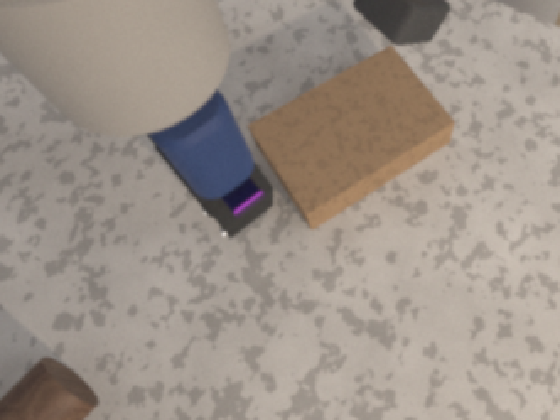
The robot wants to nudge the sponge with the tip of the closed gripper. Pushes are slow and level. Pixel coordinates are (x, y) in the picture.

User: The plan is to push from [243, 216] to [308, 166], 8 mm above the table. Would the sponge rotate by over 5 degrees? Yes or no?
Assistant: No
